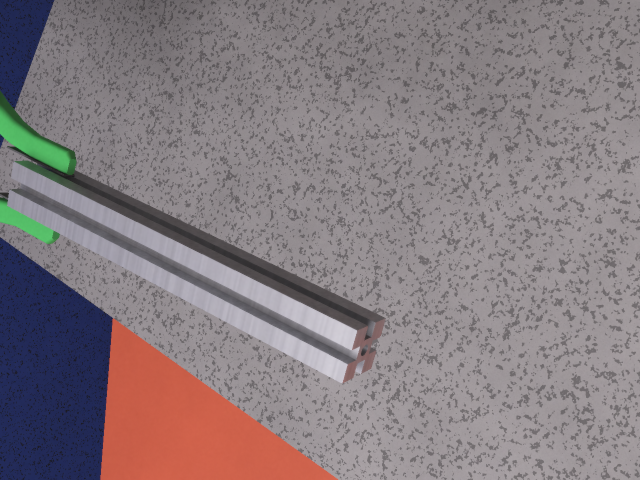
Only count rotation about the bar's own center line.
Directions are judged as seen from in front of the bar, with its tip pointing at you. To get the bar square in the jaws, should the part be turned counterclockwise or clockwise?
clockwise

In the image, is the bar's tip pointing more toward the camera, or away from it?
toward

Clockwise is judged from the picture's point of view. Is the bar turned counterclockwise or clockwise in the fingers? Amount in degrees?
counterclockwise, 5 degrees
